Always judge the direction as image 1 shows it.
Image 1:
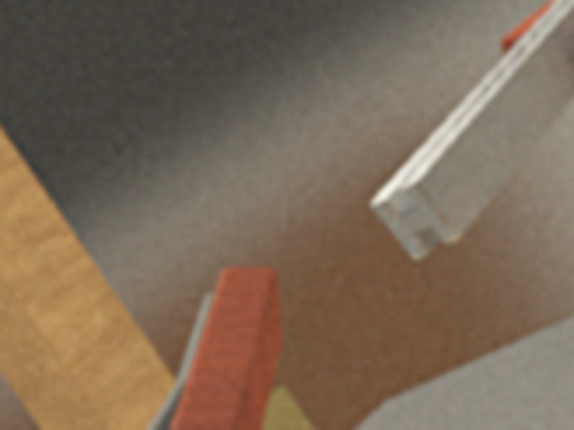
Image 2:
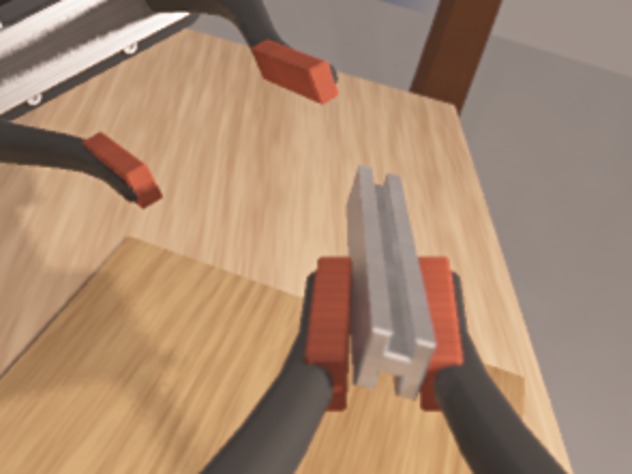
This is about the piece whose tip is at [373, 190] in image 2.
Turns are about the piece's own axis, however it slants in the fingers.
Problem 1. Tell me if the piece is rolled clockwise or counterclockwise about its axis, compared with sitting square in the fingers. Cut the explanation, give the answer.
Counterclockwise
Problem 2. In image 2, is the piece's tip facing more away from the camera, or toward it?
Away
